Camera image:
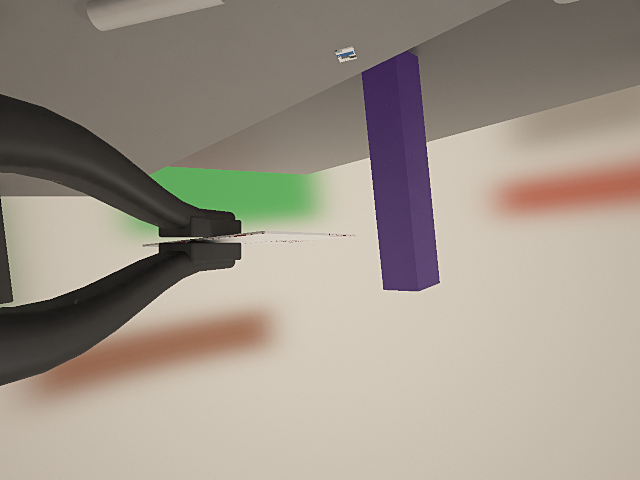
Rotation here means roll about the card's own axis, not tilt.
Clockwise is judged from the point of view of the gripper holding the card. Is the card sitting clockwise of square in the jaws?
no
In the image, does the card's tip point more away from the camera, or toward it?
away
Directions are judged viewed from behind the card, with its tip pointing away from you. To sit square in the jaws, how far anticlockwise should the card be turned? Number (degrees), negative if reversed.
-5
